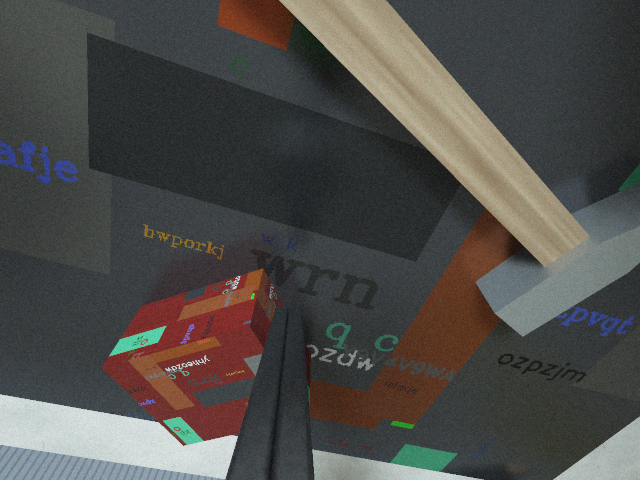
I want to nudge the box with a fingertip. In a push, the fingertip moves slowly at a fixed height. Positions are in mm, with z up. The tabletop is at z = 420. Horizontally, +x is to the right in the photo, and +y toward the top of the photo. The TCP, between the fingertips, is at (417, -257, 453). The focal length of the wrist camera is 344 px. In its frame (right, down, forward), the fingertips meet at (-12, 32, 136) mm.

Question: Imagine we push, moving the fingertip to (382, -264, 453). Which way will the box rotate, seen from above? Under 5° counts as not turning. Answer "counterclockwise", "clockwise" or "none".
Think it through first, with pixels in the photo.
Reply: The push goes from (289, 321) to (203, 333).
In the photo, it goes mostly left.
The center of mass is at (222, 359). Projected to the push's height, it's at (214, 385).
The push's line passes above the center of mass.
Pushing left, above the center of mass, turns it counterclockwise.
Answer: counterclockwise

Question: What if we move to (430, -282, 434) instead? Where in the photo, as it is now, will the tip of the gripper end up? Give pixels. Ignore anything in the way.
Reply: (321, 330)

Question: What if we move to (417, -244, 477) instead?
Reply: (282, 345)
